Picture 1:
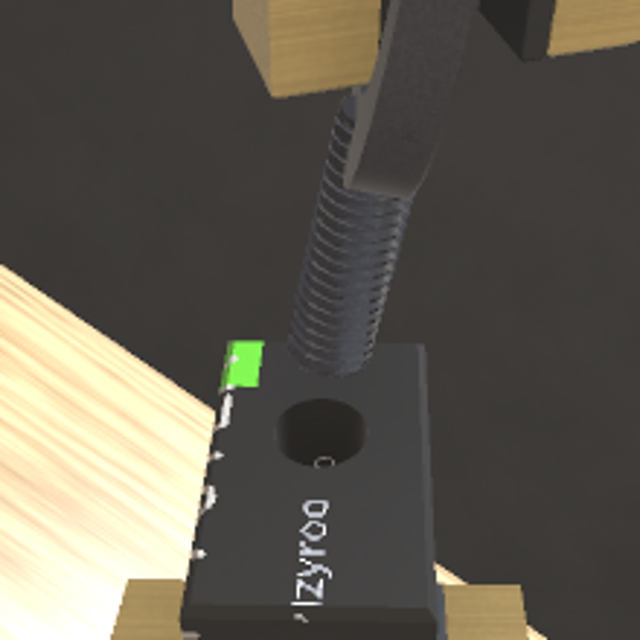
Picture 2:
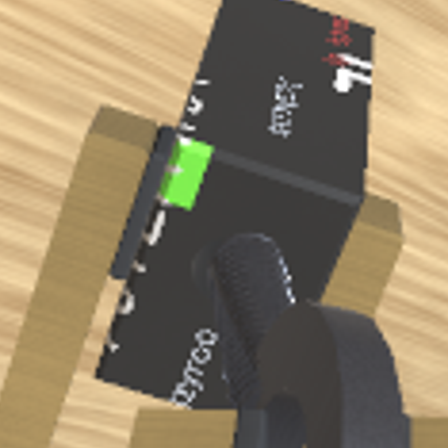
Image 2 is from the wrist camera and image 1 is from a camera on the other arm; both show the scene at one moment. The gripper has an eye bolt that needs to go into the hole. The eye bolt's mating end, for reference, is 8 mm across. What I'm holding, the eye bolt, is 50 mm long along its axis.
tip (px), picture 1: [327, 352]
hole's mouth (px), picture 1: [320, 431]
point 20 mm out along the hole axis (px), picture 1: [315, 255]
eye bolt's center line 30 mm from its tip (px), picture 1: [402, 46]
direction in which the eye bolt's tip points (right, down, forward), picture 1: [-0.21, 0.81, 0.54]
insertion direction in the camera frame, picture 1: [0.00, 0.79, 0.62]
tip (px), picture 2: [246, 264]
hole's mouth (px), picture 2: [232, 272]
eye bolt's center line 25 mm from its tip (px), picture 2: [280, 425]
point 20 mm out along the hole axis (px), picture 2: [206, 395]
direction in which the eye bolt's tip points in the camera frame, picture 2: [-0.19, -0.41, 0.89]
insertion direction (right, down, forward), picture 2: [0.03, -0.43, 0.90]
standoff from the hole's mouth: 5 mm
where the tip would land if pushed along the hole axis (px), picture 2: [251, 236]
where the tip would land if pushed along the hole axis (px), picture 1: [328, 393]
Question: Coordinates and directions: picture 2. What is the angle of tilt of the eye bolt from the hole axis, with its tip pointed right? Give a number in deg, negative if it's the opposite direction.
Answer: -12
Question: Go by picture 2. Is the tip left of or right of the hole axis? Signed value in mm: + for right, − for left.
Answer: 1
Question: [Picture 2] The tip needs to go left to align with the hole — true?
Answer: yes
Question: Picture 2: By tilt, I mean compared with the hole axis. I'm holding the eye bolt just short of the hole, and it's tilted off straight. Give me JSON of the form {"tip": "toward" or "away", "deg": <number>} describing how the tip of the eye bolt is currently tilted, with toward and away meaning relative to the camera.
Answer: {"tip": "away", "deg": 3}
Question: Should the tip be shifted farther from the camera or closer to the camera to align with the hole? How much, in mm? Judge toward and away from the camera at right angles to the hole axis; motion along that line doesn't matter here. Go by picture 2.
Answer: farther, 5 mm
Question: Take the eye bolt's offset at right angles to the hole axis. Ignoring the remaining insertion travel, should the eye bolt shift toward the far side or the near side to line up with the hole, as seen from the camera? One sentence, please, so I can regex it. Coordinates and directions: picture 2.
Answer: It should shift toward the far side.
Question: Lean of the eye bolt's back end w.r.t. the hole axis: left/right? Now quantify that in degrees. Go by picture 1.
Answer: right, 12°
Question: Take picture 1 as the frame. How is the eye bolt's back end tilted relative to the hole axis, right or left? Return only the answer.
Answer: right
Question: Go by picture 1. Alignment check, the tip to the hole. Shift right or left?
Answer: left
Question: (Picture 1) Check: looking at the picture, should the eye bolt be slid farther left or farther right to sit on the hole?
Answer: Farther left
